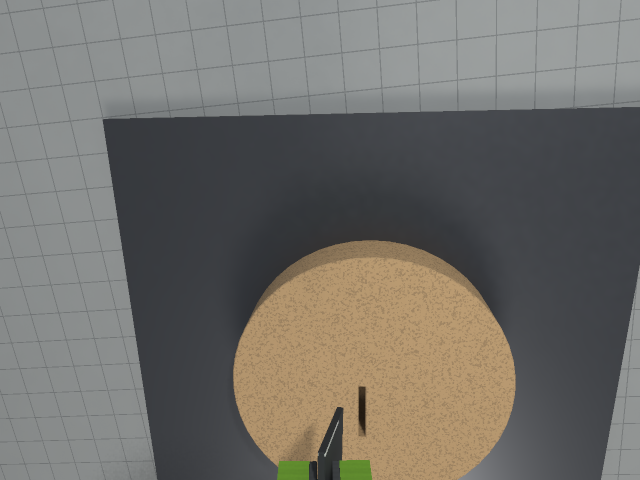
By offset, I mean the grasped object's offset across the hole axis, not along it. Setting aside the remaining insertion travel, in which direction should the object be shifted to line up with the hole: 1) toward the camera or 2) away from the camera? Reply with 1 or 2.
2
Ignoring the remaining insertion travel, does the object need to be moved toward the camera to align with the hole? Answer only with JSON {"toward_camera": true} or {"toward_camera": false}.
{"toward_camera": false}
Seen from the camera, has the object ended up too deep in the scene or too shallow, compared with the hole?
Too shallow
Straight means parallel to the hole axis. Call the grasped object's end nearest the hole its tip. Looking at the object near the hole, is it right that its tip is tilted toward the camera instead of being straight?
No
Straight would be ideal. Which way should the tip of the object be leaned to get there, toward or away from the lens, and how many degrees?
Toward the lens, 14°
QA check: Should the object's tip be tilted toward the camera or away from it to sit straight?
The tip should be tilted 14° toward the camera.
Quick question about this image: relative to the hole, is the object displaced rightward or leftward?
It's displaced leftward.
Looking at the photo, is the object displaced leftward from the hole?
Yes
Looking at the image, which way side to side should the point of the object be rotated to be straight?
Left
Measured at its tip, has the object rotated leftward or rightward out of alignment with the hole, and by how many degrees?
Rightward, 7°
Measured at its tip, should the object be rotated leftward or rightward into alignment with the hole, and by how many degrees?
Leftward, 7°
